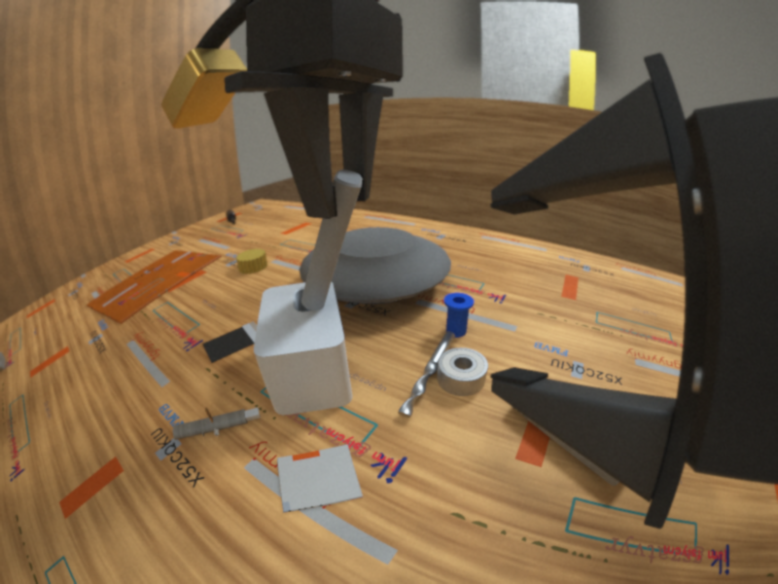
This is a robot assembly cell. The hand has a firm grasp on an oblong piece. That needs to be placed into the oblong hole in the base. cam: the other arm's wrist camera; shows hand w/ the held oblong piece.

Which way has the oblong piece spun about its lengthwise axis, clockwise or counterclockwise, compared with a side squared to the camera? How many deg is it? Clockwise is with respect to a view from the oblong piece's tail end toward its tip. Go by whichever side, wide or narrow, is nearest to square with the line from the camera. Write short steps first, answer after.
Across its tip, its midline runs from (305, 294) to (323, 299)
Square to the camera, that would run from (305, 294) to (323, 299)
So it's rolled about 0°
Answer: 0 degrees
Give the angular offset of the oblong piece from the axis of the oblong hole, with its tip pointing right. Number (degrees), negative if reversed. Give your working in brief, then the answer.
Tip at (314, 297)
50 mm back along its center line: (336, 216)
If it were straight, that would be at (302, 211)
The difference has a component of 32.8 px right
At about 1.98 px/mm, that's 32.8 / 1.98 = 16.6 mm
Its tail end leans asin(16.6 / 50) = 19° that way, so its tip points left
Answer: -19
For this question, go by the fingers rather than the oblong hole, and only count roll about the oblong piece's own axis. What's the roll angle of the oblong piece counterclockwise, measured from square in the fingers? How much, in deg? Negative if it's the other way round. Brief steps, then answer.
Across its tip, its midline runs from (305, 294) to (323, 299)
Square in the fingers, that would run from (306, 292) to (321, 301)
So it's rolled about 25° counterclockwise
Answer: 25
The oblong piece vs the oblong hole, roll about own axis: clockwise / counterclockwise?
clockwise
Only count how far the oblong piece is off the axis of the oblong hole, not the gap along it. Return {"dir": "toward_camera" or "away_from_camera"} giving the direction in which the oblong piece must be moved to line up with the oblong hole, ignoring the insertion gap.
{"dir": "away_from_camera"}
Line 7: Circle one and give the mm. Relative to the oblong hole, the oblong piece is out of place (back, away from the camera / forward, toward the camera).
Forward, toward the camera, 4.9 mm
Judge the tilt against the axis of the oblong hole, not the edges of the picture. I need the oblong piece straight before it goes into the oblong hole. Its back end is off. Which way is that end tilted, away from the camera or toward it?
Toward the camera.
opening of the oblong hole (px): (306, 298)
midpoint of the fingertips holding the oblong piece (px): (340, 207)
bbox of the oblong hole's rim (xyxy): [294, 286, 317, 310]
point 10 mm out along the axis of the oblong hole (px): (303, 282)
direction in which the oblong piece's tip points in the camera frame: [-0.34, 0.81, 0.48]
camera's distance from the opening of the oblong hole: 19.7 cm
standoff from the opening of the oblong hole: 2.4 mm
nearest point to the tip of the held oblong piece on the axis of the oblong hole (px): (305, 294)
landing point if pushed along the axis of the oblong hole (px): (314, 300)
